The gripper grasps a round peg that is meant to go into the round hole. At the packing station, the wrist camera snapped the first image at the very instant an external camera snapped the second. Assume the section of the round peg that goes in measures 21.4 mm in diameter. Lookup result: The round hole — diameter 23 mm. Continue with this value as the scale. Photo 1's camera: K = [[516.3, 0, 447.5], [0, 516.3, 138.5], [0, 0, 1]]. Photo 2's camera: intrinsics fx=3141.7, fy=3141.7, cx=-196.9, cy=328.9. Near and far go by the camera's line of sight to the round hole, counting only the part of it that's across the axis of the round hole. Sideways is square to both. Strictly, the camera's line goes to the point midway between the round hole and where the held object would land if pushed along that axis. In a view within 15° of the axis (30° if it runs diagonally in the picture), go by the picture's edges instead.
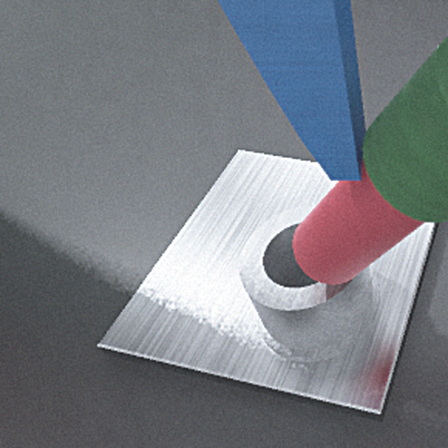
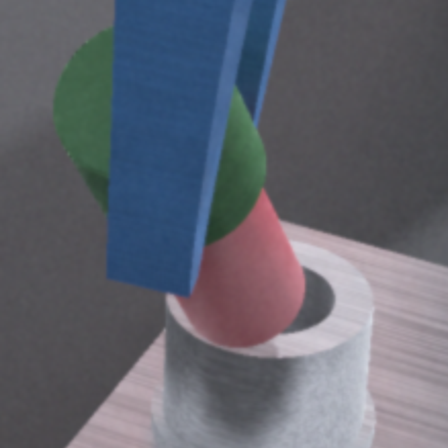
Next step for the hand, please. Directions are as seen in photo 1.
Swing the round peg's rear end 27 degrees to the left and 22 degrees further from the camera, pivoting on its tip. Shift the round peg 8 mm to the left and 7 mm further from the camera. Then slide it straight in.
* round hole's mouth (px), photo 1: [302, 253]
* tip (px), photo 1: [330, 247]
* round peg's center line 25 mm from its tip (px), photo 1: [370, 209]
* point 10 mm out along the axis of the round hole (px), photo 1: [296, 232]
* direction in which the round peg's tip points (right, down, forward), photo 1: [-0.55, 0.51, 0.66]
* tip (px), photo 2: [243, 290]
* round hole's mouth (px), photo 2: [269, 296]
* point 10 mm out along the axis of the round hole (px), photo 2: [272, 249]
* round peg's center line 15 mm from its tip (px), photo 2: [225, 256]
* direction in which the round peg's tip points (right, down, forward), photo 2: [0.33, 0.37, 0.87]
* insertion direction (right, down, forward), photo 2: [0.04, 0.81, 0.59]
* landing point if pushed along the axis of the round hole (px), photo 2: [241, 324]
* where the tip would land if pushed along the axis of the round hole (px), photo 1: [334, 261]
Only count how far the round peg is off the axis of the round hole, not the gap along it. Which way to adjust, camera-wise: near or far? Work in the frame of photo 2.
Far.
